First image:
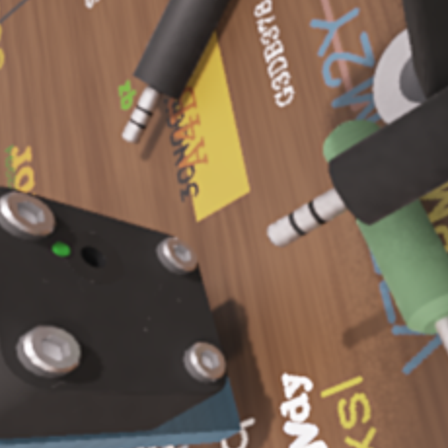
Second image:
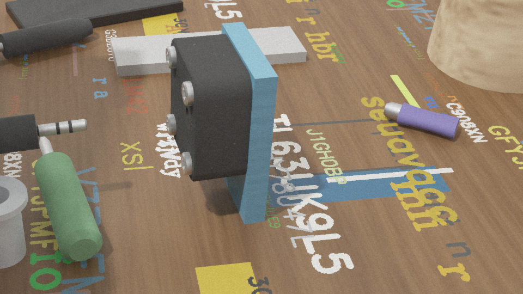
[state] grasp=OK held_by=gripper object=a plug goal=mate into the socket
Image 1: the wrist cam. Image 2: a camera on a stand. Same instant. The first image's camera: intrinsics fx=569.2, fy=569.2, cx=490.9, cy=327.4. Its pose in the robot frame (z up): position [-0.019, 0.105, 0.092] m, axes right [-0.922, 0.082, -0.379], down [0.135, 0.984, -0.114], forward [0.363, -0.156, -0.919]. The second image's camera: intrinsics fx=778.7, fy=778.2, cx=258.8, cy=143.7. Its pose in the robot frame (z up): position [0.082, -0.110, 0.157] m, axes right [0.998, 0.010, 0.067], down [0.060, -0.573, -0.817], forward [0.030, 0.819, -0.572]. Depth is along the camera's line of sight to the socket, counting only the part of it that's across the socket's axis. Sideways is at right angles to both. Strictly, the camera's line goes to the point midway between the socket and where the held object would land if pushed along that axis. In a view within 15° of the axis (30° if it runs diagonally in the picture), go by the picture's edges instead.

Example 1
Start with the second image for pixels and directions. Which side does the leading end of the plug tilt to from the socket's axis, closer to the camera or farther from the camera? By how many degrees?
2° closer
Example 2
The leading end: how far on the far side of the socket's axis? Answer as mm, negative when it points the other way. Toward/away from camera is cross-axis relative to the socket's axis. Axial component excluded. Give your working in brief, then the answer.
The second image: leading end at (86, 124), socket at (187, 113)
The first image: leading end at (274, 238), socket at (93, 257)
Let g be the gap along the axis, d the offset away from the second image's camera, and s the offset downward in the second image
s ≈ -0.1 mm
In the second image it looks 29.2 mm out along the axis: 0.98 g + 0.2 d = 29.2
In the first image it looks 11.8 mm across the axis (down is positive): 0.98 d + 0.19 s = 11.8
Solving: g = 27.3 mm, d = 12.1 mm
Final answer: 12.1
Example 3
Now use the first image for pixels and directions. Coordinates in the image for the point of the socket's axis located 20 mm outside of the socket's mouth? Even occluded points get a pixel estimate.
(183, 190)
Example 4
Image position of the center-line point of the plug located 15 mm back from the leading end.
(358, 188)
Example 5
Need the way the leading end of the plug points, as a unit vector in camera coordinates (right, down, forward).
[-0.87, 0.41, 0.27]
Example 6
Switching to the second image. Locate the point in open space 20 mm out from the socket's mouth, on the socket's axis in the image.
(117, 121)
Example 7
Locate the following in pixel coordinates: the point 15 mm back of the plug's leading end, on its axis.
(33, 131)
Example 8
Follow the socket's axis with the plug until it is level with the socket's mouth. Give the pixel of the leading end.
(179, 114)
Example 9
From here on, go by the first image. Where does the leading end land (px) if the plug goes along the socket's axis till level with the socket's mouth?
(147, 321)
